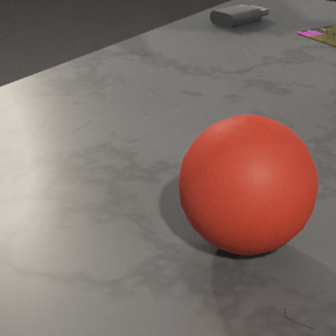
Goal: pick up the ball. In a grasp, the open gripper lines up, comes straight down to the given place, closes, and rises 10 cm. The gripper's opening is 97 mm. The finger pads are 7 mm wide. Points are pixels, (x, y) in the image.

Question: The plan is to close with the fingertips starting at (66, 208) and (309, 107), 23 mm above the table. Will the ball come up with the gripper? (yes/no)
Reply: no
